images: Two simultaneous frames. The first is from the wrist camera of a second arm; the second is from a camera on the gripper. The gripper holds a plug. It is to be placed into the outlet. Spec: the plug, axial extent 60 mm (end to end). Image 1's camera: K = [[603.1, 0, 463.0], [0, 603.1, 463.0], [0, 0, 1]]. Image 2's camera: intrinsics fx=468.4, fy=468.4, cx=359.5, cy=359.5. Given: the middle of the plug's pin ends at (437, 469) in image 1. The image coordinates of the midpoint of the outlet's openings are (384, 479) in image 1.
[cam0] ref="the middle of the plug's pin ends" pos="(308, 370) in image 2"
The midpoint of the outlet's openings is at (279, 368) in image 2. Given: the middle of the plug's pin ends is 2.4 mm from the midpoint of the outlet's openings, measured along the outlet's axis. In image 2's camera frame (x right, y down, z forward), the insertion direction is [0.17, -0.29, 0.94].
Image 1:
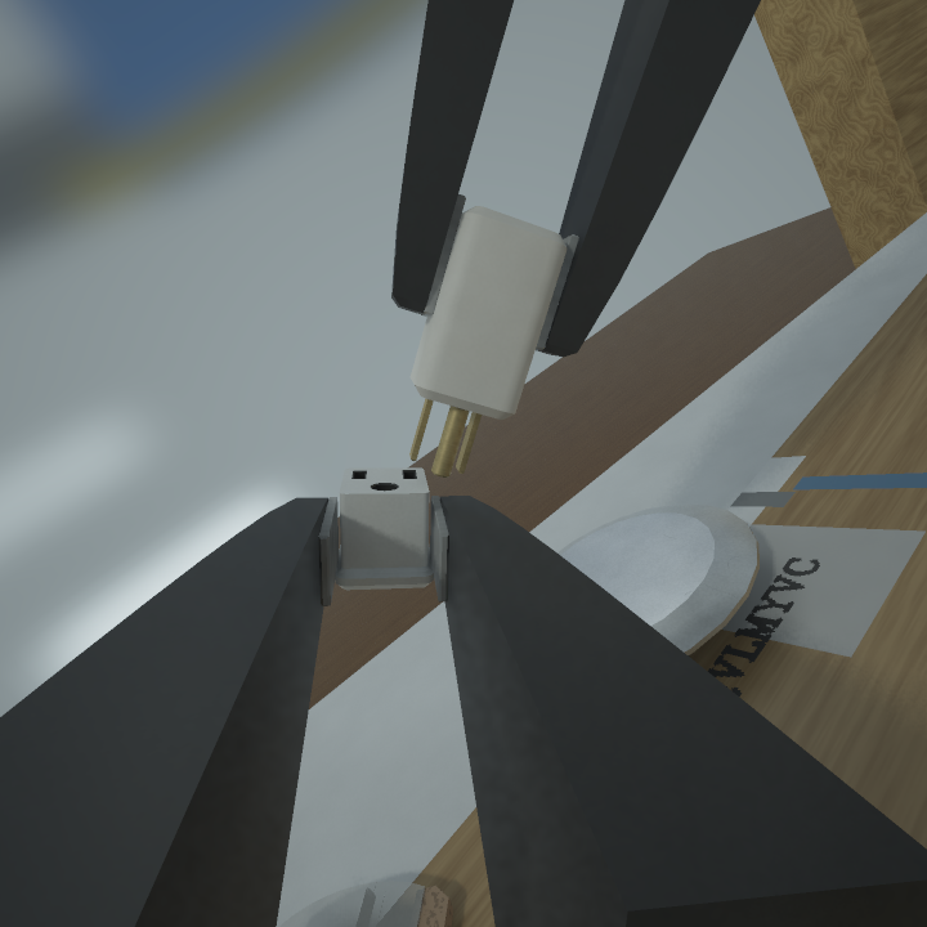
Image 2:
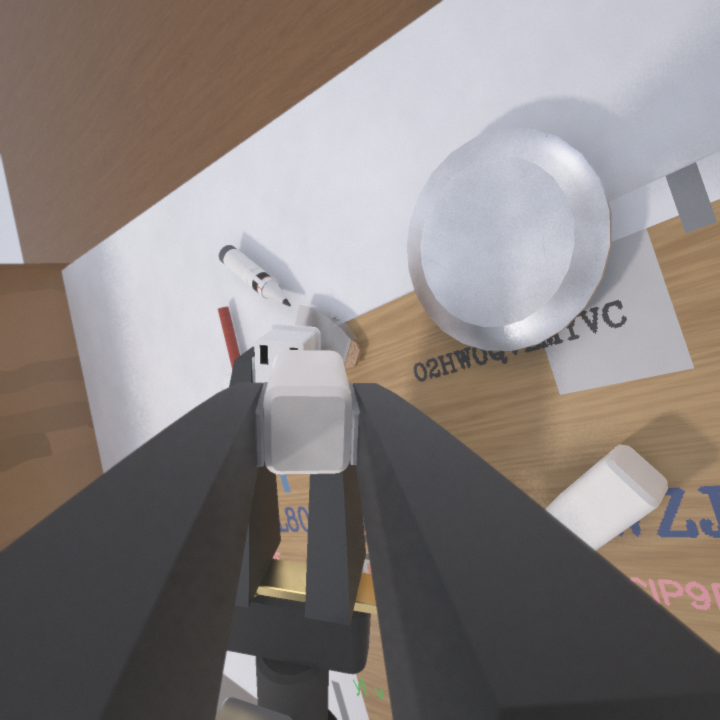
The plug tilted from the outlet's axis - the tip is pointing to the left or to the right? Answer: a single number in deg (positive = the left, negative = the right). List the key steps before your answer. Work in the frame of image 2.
Tip at (308, 370)
50 mm back along its center line: (308, 420)
If it were straight, that would be at (263, 422)
The difference has a component of 42.6 px to the right
At about 3.2 px/mm, that's 42.6 / 3.2 = 13.3 mm
Its back end leans asin(13.3 / 50) = 15° that way, so its tip points to the left
Answer: +15
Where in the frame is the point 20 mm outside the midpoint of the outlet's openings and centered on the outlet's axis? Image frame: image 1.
(384, 399)
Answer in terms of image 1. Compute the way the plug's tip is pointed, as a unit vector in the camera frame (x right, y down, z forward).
[-0.29, 0.94, 0.18]
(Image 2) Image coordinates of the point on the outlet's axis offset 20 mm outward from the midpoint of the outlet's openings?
(261, 384)
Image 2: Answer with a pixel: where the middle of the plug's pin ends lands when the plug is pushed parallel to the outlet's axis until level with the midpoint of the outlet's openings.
(310, 368)
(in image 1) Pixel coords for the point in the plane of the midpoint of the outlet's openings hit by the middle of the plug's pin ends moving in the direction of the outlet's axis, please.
(437, 478)
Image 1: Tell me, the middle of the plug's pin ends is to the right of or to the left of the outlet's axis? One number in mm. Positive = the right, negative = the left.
+13.2
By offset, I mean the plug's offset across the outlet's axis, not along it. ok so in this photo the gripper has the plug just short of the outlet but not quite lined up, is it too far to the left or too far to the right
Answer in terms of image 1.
too far to the right
